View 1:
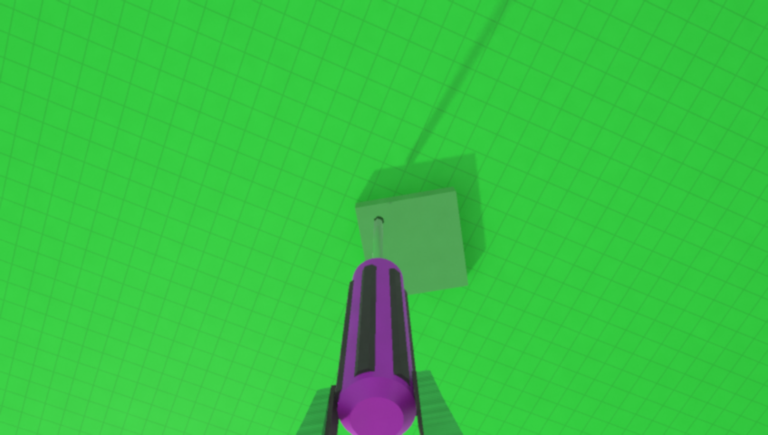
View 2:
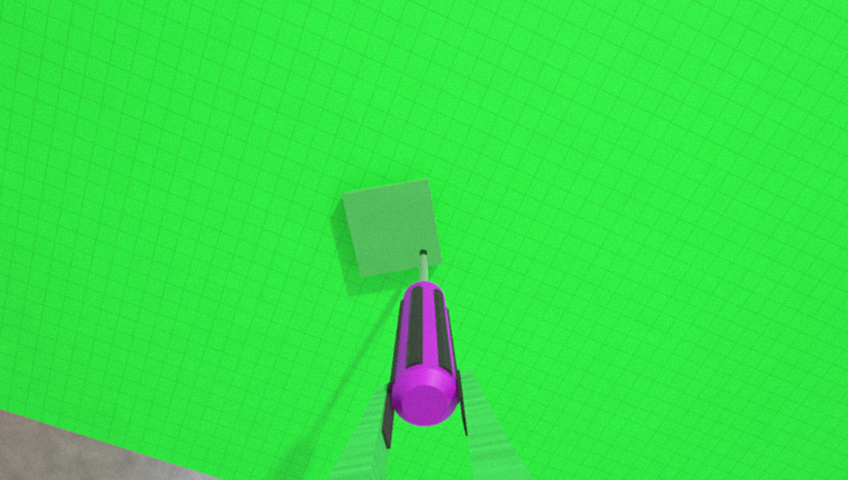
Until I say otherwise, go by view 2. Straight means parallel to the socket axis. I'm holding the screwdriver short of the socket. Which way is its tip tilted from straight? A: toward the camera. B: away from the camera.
B
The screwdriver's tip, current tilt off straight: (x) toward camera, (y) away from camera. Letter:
y
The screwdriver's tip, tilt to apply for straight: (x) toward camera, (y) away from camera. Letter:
x
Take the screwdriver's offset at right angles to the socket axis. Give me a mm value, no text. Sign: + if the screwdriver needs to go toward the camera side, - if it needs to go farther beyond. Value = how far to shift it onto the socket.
1
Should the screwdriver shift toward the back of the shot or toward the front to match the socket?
Toward the front
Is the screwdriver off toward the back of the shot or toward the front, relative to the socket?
Toward the back
